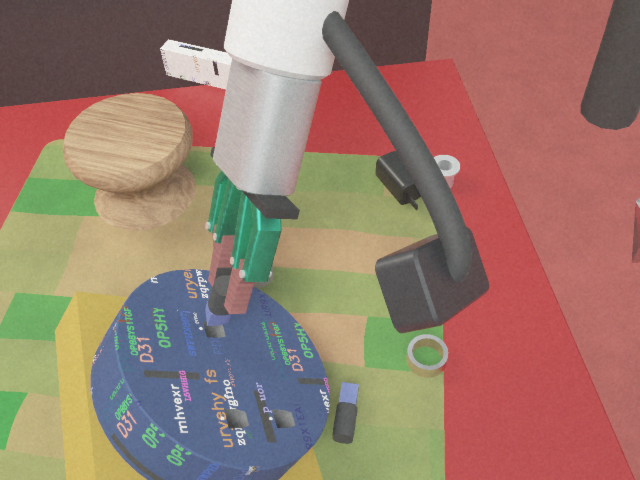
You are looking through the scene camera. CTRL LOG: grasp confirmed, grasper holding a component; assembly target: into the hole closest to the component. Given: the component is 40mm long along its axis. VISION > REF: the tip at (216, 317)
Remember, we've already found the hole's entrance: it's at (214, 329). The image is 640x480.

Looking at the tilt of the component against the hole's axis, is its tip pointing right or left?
right
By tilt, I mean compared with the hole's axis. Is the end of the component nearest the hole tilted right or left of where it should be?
right
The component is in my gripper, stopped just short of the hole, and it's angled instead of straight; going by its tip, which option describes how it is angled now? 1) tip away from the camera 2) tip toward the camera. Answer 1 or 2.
1
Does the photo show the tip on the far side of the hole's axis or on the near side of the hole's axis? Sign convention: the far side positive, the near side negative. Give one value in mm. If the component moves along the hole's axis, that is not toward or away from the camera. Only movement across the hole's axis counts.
-2.8
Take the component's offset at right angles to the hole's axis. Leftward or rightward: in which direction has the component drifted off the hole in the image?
Leftward
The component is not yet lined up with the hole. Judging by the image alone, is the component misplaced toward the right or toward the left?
Toward the left
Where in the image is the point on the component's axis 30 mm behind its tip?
(224, 294)
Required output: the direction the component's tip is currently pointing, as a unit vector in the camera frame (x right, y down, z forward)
[-0.28, 0.56, 0.78]
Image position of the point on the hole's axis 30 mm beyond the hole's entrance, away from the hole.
(235, 302)
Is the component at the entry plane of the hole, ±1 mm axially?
no
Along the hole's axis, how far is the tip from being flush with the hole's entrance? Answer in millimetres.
13.0 mm
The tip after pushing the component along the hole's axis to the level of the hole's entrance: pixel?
(208, 329)
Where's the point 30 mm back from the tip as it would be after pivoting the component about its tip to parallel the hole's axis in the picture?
(238, 288)
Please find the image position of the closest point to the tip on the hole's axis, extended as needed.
(223, 318)
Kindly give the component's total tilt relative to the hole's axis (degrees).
21°
